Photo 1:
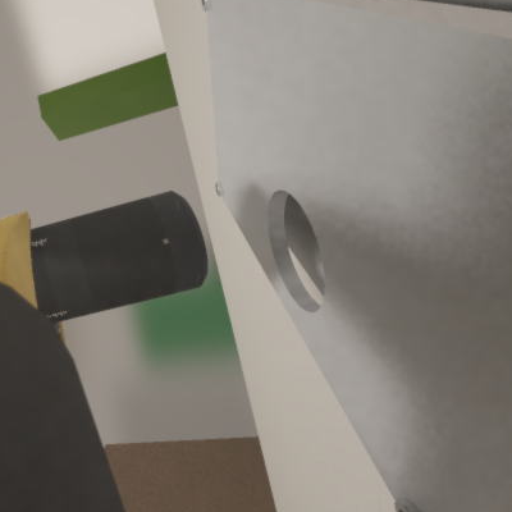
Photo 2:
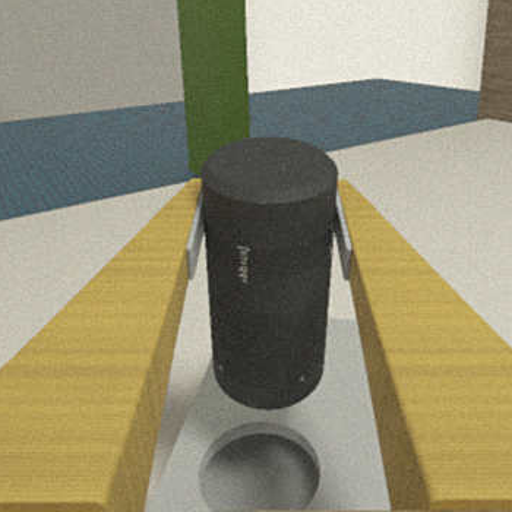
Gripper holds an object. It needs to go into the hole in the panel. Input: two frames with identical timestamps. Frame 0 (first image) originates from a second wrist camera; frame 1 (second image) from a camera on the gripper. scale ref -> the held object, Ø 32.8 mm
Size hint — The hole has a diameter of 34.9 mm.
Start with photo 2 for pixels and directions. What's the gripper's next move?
Tilt the object's rear end 10° to the far side, pivoting on its leading end. Move the object 4 mm left and 13 mm to the near side. Then slide it straight in.
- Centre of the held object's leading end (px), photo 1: (188, 237)
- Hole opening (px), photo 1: (292, 250)
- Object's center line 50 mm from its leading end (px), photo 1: (42, 275)
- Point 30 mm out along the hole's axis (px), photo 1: (180, 270)
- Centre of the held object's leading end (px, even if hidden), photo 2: (268, 365)
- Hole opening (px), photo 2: (259, 469)
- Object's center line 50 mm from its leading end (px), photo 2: (269, 224)
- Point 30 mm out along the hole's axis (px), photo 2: (256, 381)
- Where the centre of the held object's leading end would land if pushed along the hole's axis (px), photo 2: (270, 432)
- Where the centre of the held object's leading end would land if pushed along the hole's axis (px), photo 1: (273, 220)
